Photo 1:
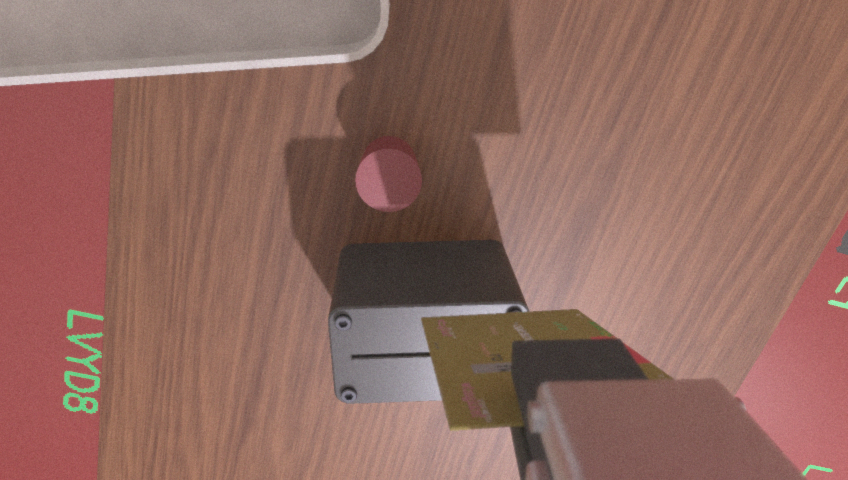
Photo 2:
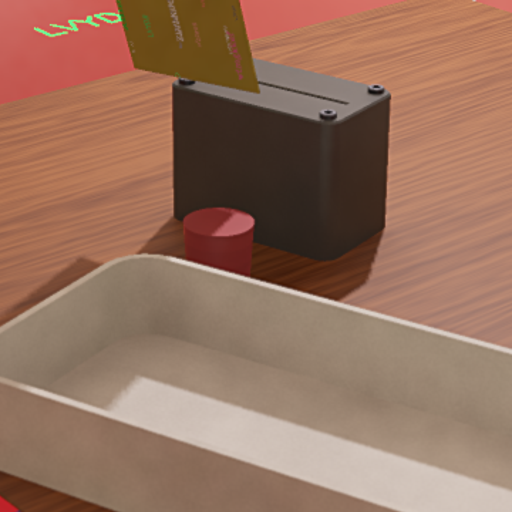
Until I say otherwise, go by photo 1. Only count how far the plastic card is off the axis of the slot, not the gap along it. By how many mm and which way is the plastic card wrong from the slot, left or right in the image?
27 mm right

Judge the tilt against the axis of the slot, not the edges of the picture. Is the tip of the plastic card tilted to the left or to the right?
The tip is tilted to the left.

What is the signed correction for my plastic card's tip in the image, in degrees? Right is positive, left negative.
5°

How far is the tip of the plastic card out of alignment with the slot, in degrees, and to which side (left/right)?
5 degrees, left

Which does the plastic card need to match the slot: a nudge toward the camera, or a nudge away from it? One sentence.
It needs a nudge away from the camera.

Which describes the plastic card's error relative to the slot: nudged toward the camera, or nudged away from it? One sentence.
It's nudged toward the camera.

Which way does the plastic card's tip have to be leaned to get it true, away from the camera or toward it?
Toward
